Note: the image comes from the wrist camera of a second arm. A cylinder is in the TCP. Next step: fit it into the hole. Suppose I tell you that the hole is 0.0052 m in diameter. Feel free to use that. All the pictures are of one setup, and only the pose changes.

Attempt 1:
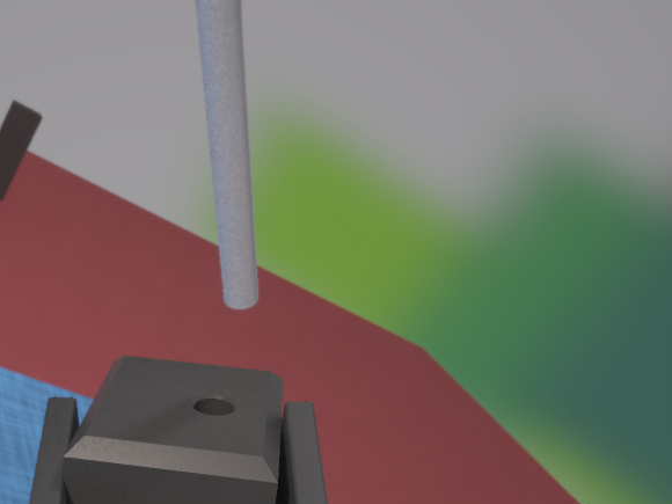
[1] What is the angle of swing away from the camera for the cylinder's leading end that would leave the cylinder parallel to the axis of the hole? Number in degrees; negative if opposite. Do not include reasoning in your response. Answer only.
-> -19.0
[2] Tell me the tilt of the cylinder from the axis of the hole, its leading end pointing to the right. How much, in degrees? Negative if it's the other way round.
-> 8.3
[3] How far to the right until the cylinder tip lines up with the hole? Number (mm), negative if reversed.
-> -2
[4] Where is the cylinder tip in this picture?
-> (241,298)
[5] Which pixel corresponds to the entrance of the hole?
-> (214,404)
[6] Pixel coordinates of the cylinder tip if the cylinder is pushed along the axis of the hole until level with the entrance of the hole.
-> (232,385)

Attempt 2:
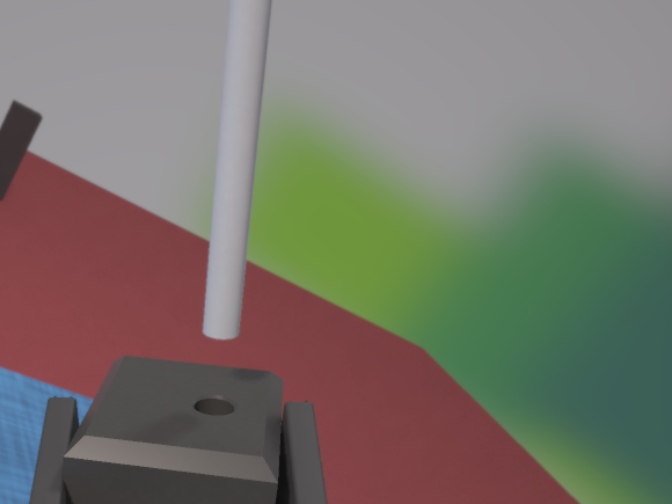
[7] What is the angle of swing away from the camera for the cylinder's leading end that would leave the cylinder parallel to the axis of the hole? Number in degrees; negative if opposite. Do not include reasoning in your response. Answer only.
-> -0.1
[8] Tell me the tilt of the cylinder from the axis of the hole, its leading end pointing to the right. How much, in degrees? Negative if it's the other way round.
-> 0.0
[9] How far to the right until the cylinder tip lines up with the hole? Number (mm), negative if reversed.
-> 0
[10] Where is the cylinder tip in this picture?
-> (220,332)
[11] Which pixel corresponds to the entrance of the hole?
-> (214,404)
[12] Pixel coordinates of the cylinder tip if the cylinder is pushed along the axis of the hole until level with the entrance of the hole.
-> (214,404)

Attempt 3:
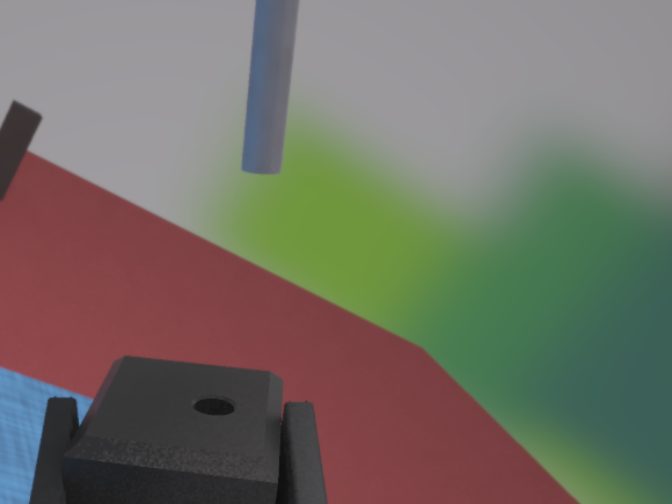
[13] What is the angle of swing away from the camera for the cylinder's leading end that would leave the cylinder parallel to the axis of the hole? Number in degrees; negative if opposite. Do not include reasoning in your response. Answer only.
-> 0.6
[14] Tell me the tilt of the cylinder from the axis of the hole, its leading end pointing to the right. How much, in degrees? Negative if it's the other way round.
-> 0.3
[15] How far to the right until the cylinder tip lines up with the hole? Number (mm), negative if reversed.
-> -3
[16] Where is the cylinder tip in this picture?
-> (261,170)
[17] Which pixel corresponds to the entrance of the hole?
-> (214,404)
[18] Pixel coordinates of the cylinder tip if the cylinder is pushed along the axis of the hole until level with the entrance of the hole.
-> (236,409)

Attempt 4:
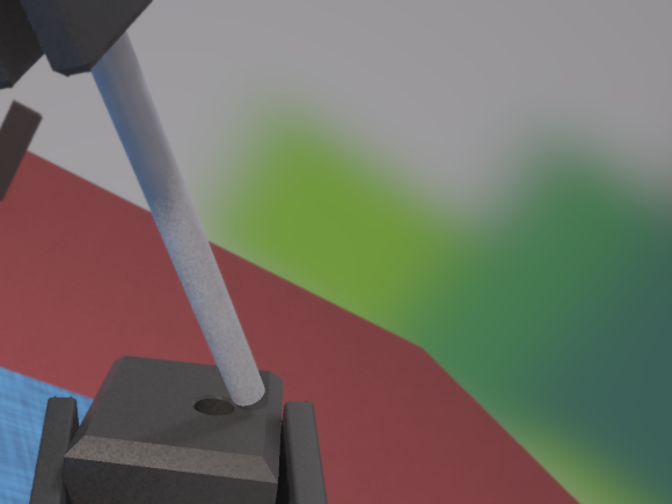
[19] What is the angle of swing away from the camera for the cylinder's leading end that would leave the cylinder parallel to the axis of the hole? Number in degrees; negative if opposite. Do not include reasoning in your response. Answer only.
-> -19.1
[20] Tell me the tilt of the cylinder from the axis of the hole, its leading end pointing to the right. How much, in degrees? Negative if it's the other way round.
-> 21.3
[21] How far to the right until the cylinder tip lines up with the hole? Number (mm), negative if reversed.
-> -4
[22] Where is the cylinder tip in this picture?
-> (248,393)
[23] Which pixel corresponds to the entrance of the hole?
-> (214,404)
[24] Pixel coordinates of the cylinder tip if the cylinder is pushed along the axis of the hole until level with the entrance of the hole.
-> (246,407)

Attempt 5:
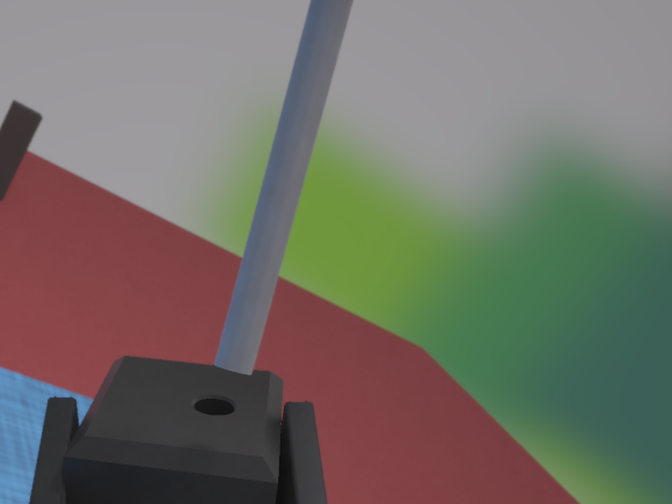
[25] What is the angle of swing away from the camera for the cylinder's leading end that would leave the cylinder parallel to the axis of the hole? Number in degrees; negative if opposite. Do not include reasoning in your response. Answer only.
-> 18.9
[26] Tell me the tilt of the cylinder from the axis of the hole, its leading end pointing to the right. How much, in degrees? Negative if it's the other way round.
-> -9.6
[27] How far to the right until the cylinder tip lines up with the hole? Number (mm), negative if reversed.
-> -2
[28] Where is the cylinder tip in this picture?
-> (232,369)
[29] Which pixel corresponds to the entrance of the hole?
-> (214,404)
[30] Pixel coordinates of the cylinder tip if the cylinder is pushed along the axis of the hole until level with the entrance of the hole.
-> (226,436)

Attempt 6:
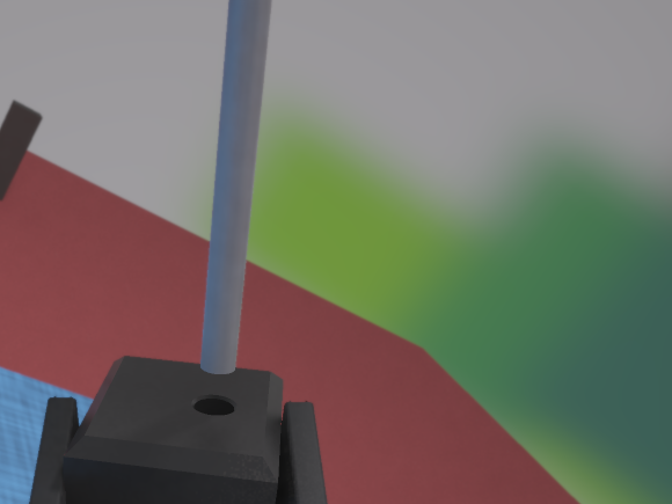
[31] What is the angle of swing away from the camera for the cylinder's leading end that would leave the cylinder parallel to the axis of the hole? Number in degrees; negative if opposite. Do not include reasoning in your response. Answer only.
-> 0.0
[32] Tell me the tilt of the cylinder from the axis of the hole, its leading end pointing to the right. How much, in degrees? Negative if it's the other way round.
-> 0.0
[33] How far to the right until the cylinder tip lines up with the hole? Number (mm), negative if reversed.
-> 0
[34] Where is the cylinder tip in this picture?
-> (217,367)
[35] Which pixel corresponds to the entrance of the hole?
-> (214,404)
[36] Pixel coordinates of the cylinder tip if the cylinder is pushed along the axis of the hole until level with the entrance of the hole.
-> (214,404)

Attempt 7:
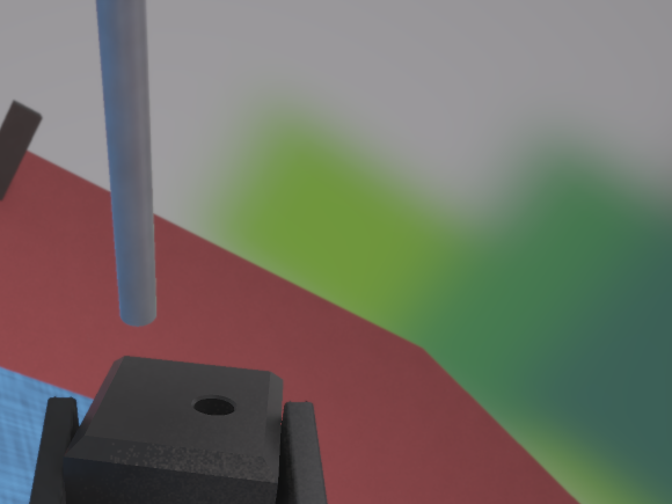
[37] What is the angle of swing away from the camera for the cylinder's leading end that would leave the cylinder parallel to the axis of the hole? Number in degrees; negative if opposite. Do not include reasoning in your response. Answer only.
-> -21.5
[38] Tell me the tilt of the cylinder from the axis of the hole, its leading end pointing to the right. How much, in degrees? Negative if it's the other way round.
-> 2.8
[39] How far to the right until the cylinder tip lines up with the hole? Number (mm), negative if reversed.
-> 10
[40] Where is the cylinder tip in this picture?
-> (138,314)
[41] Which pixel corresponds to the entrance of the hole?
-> (214,404)
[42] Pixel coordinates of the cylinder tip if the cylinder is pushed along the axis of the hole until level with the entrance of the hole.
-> (135,403)

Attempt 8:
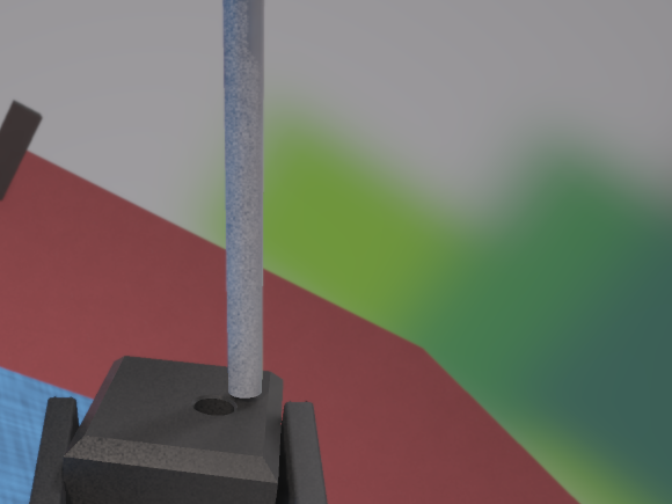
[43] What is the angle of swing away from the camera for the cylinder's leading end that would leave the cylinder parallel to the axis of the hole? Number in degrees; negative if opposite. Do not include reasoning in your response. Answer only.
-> 0.7
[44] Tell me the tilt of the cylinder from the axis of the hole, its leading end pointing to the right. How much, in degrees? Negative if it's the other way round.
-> 5.8
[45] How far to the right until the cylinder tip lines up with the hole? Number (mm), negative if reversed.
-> -4
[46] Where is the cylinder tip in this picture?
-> (245,390)
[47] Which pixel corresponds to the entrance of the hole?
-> (214,404)
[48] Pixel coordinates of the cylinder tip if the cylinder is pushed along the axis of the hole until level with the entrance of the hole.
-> (244,397)
